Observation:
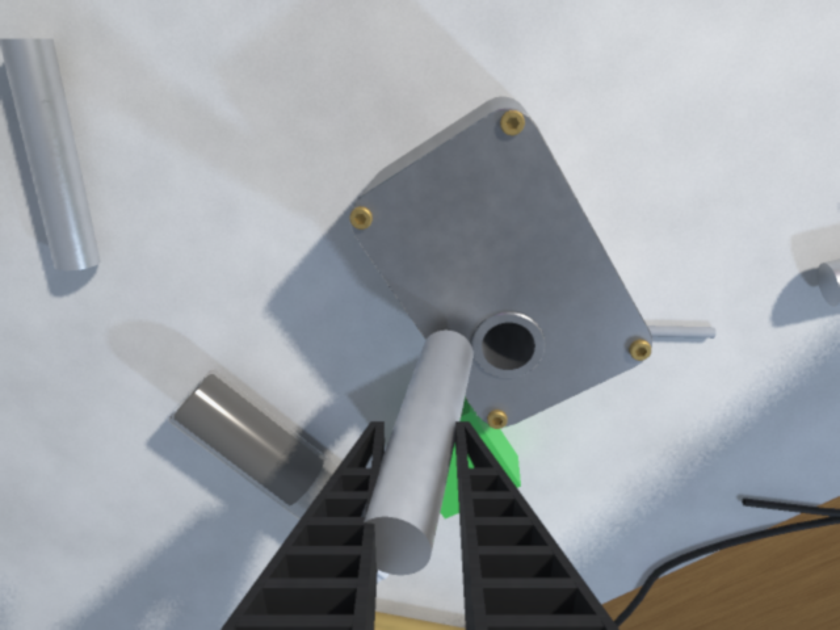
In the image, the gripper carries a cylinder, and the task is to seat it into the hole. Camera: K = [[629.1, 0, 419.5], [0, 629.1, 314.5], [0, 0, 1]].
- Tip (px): [447, 352]
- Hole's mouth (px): [508, 346]
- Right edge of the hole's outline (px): [535, 346]
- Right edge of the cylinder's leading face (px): [473, 354]
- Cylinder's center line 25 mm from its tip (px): [435, 396]
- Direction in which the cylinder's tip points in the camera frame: [0.18, -0.44, 0.88]
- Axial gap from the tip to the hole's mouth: 0.0053 m
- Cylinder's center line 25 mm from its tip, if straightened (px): [443, 392]
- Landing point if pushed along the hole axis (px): [448, 345]

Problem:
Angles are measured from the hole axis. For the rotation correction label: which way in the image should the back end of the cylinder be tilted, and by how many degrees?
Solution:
Right, 6°

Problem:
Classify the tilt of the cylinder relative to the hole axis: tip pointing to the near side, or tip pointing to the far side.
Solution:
Near side
